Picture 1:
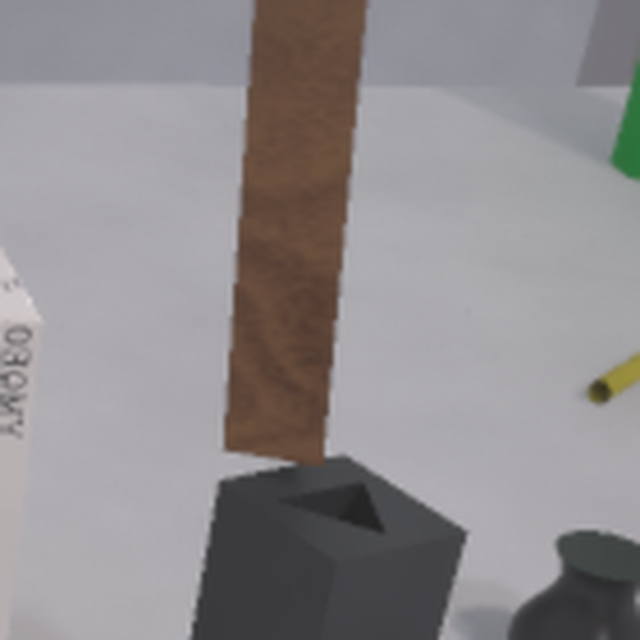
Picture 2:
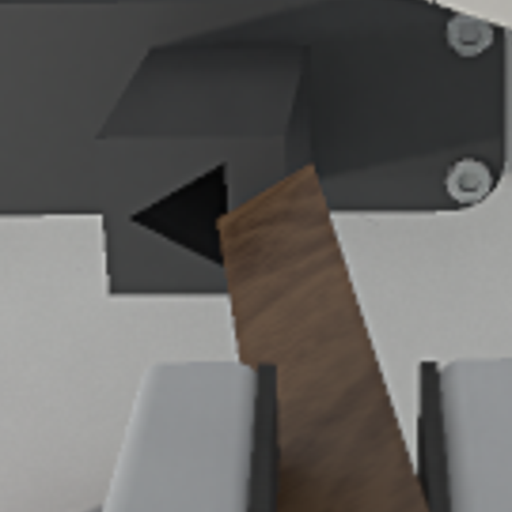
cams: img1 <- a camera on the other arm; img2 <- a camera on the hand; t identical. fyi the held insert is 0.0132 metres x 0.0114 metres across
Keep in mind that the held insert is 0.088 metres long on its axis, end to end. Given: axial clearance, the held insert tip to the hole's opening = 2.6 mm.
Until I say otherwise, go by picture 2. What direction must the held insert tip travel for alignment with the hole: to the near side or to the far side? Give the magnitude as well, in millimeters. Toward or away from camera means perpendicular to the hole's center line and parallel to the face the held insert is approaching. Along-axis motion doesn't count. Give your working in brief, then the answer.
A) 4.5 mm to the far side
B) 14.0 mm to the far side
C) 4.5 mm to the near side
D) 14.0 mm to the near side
Picture 2: leading end at [281, 216], hole at [194, 217]
Picture 1: leading end at [283, 451], hole at [341, 505]
Let g be the gap along the axis, d the offset away from picture 2's camera, and s the offset to the right in picture 2
s ≈ 9.9 mm
In picture 2 it looks -3.8 mm out along the axis: 0.36 g + 0.93 d - 0.06 s = -3.8
In picture 1 it looks 5.3 mm out along the axis: 0.9 g + 0.19 d + 0.38 s = 5.3
Solving: g = 2.7 mm, d = -4.5 mm
=> A

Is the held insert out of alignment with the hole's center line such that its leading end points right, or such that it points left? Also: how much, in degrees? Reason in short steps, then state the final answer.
Leading end at [281, 216]
50 mm back along its center line: [326, 393]
If it were straight, that would be at [239, 395]
The difference has a component of 82.7 px right
At about 10.74 px/mm, that's 82.7 / 10.74 = 7.7 mm
Its back end leans asin(7.7 / 50) = 9° that way, so its leading end points left
=> Left, 9°
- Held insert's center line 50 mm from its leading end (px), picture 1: [319, 27]
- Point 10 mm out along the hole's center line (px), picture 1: [358, 430]
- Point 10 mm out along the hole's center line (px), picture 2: [184, 246]
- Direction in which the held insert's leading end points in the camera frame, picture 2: [-0.13, -0.40, 0.91]
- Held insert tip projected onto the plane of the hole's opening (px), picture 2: [282, 209]
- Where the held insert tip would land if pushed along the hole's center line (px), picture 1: [279, 469]

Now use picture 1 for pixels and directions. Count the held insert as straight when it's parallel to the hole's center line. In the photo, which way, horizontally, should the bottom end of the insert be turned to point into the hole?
Left

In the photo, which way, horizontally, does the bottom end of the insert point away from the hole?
Right
